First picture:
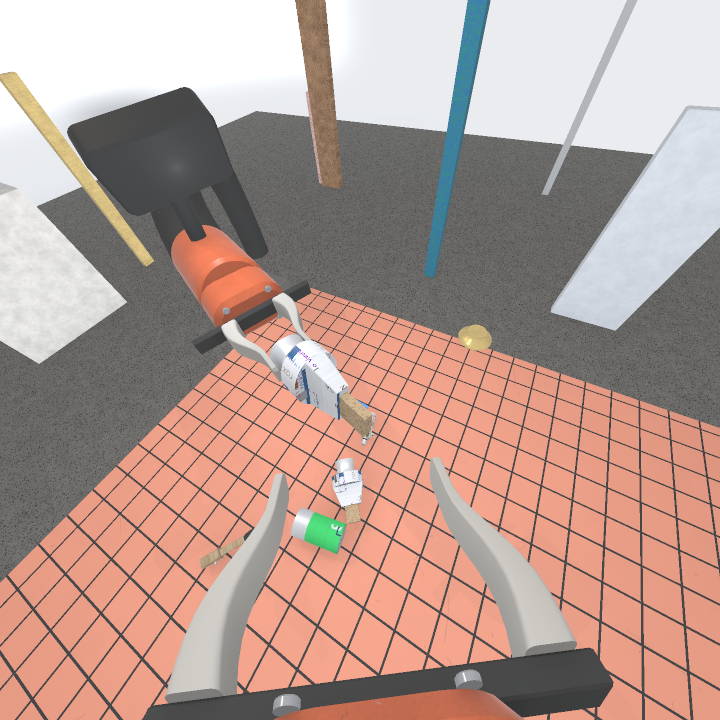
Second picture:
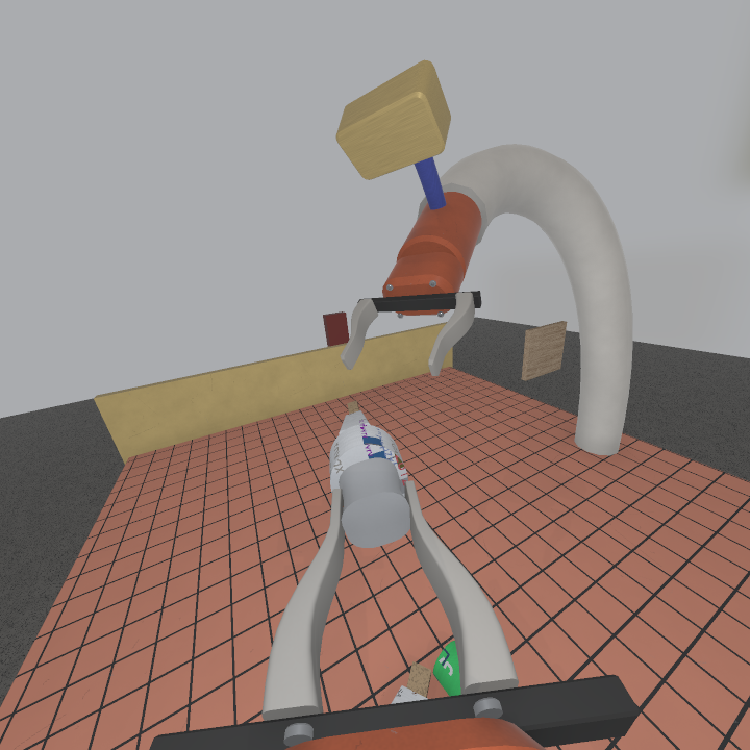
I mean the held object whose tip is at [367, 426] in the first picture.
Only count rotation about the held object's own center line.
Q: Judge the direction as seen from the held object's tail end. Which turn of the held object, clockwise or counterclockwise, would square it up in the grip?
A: clockwise
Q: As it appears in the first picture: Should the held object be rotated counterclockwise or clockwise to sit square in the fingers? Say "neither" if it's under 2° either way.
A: counterclockwise
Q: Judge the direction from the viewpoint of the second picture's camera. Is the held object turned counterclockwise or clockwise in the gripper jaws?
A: counterclockwise
